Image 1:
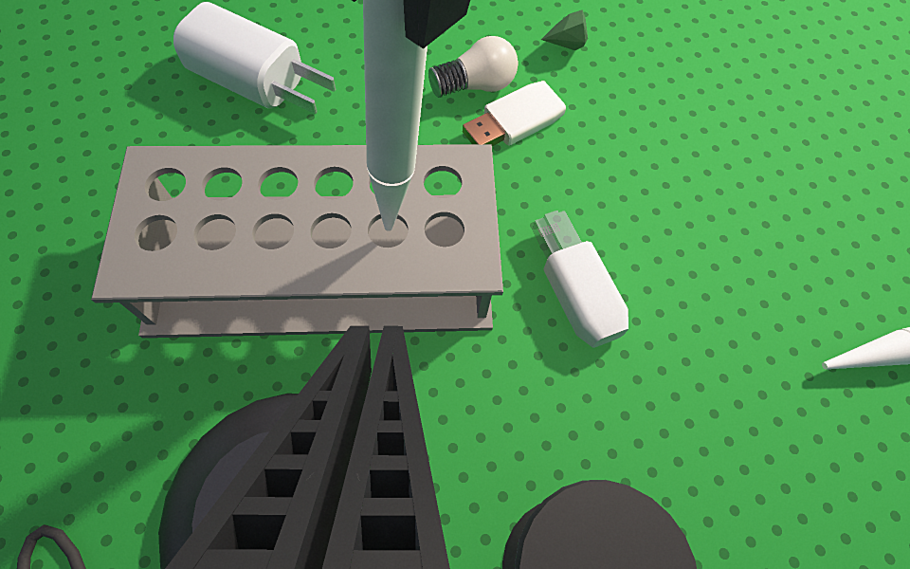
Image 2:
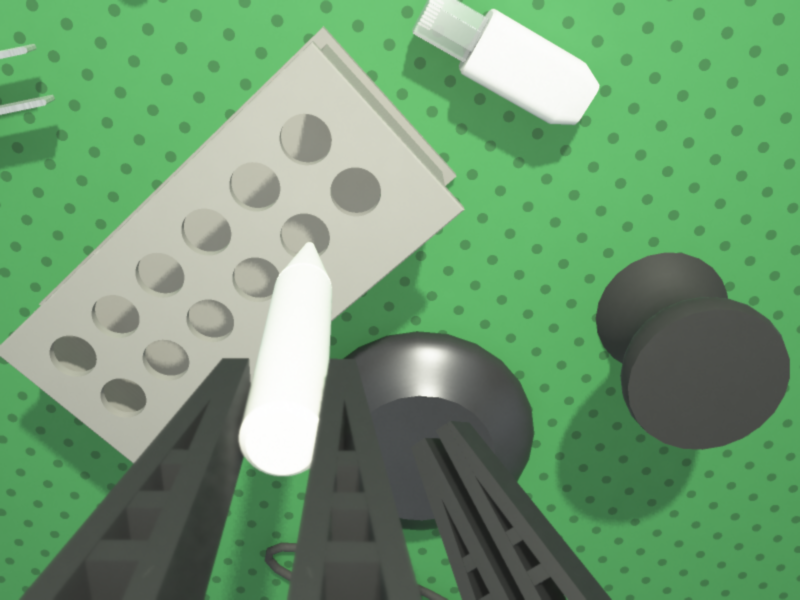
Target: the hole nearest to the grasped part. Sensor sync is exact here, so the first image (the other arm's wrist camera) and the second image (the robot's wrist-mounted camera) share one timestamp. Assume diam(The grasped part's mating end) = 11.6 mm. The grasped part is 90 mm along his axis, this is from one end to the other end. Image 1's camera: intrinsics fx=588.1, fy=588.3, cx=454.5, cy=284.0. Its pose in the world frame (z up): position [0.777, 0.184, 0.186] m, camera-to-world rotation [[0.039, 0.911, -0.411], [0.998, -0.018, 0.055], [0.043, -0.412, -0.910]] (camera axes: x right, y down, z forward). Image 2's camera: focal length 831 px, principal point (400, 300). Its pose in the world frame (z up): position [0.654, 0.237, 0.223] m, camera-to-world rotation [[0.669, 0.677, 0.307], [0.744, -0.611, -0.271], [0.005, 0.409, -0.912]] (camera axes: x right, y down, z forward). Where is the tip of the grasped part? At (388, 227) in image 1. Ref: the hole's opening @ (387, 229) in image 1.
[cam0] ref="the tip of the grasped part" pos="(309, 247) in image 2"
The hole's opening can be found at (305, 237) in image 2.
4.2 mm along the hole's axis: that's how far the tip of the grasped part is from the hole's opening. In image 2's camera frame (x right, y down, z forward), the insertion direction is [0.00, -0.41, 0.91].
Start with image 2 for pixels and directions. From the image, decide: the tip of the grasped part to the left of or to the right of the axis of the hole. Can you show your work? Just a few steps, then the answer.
Tip at (309, 247), hole at (305, 237)
Gap along the axis ≈ 4.2 mm
Pushed straight in, it lands at (311, 240)
Its miss has a component of 7.0 px to the right
Scale that way ≈ 4.16 px/mm
Offset = 7.0 / 4.16 = 1.7 mm
So: Right
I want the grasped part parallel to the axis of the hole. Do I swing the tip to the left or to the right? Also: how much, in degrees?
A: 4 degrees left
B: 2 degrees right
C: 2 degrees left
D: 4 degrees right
B
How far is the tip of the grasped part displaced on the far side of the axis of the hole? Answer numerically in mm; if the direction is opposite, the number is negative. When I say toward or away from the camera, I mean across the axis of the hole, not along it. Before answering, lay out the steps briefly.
Image 2: tip at (309, 247), hole at (305, 237)
Image 1: tip at (388, 227), hole at (387, 229)
Let g be the gap along the axis, d the offset away from image 2's camera, and s the offset to the right in image 2
s ≈ 1.7 mm
In image 2 it looks 2.0 mm out along the axis: 0.35 g + 0.94 d - 0.01 s = 2.0
In image 1 it looks 0.6 mm out along the axis: 0.5 g - 0.36 d - 0.79 s = 0.6
Solving: g = 4.3 mm, d = 0.6 mm
So: 0.6
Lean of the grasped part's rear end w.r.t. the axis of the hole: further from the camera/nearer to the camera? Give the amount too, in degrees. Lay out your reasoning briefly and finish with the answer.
Tip at (309, 247)
50 mm back along its center line: (298, 328)
If it were straight, that would be at (283, 342)
The difference has a component of 17.2 px nearer to the camera
At about 4.87 px/mm, that's 17.2 / 4.87 = 3.5 mm
Its rear end leans asin(3.5 / 50) = 4° that way, so its tip points further from the camera
So: 4 degrees nearer
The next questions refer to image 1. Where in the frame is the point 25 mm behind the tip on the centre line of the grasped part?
(390, 177)
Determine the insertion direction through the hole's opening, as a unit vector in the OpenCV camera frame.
[-0.04, 0.41, 0.91]
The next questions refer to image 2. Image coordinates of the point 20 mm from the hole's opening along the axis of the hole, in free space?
(296, 268)
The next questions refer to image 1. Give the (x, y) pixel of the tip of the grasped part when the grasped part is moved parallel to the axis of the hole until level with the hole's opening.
(389, 234)
